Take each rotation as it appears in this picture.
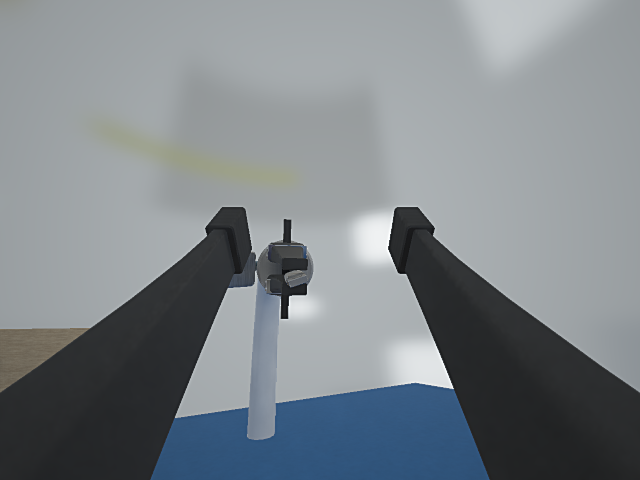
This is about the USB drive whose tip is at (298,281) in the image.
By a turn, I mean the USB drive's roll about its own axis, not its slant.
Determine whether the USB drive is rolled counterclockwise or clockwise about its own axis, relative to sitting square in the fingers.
Counterclockwise

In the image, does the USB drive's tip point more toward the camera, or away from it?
Toward
